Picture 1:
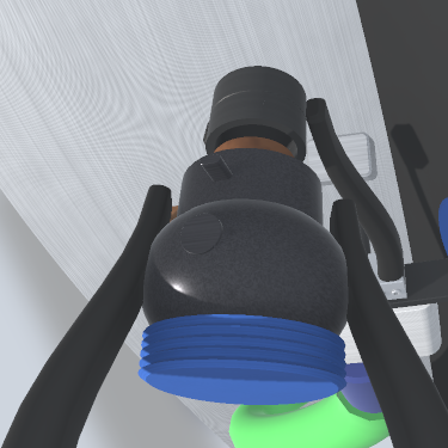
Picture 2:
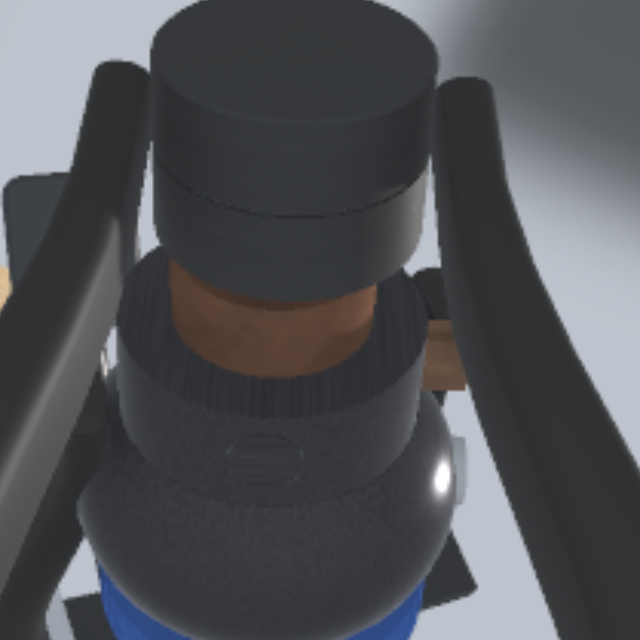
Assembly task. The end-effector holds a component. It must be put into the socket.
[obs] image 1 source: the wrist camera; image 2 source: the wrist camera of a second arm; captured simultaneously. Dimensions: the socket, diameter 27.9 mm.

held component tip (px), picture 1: (253, 162)
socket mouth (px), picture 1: (255, 151)
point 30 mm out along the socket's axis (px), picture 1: (249, 231)
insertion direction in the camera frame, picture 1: [0.01, -0.81, 0.58]
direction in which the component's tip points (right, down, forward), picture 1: [0.00, -0.81, 0.59]
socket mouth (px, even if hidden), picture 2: (288, 216)
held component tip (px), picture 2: (275, 247)
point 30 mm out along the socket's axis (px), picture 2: (281, 393)
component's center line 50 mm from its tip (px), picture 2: (264, 503)
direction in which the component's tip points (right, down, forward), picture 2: [0.09, -0.90, -0.43]
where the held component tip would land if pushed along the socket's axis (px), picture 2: (276, 195)
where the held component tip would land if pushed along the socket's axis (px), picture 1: (255, 142)
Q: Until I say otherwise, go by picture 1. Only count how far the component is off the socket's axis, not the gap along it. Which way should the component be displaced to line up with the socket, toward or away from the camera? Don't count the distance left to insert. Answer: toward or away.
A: away
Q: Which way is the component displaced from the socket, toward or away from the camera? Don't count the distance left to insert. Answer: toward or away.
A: toward
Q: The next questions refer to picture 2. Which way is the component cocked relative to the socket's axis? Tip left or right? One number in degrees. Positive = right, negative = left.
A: 1
